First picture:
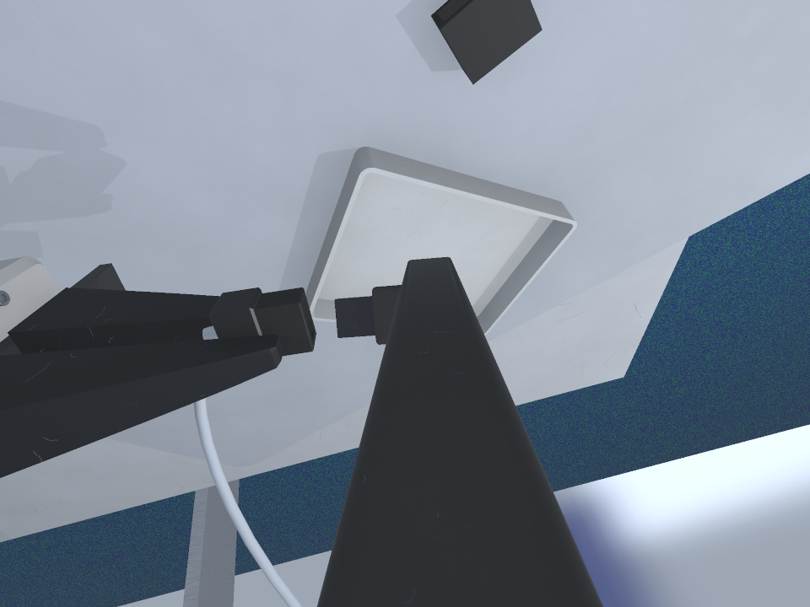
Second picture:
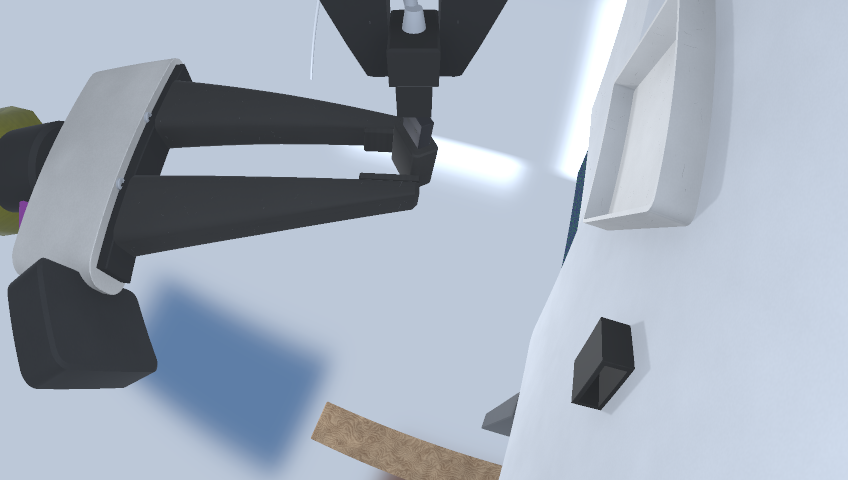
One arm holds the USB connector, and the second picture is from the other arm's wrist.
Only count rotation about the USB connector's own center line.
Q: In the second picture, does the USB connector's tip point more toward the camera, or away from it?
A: Toward

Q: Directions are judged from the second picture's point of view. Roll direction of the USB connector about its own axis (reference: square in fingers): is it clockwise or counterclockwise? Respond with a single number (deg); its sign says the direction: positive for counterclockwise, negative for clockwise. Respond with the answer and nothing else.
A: 27
